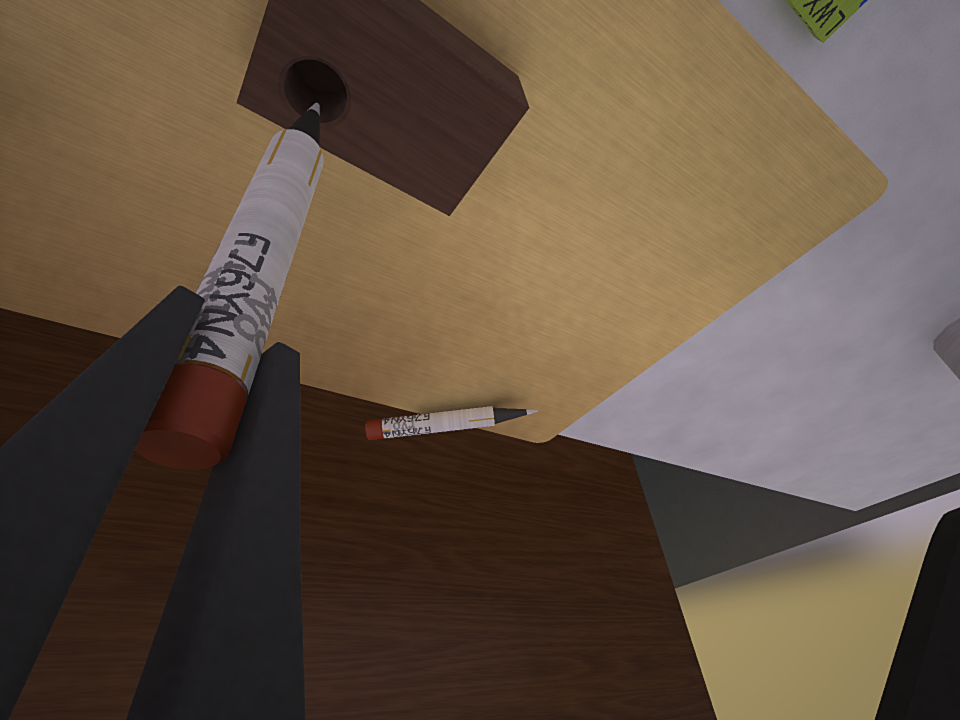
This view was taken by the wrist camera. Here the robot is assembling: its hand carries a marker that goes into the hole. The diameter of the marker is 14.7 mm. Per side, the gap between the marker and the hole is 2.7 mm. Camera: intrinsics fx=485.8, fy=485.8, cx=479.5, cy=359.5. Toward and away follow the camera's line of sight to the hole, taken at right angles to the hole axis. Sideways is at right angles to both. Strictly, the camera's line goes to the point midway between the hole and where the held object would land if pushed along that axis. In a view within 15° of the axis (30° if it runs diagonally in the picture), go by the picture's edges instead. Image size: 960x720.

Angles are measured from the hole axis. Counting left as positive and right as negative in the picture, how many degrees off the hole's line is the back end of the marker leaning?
3°

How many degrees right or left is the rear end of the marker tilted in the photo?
3° left.

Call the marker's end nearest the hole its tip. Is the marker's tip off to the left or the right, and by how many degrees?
The right, 3°

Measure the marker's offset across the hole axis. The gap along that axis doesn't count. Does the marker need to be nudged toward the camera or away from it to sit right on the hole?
Toward it

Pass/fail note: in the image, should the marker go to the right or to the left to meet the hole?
To the left
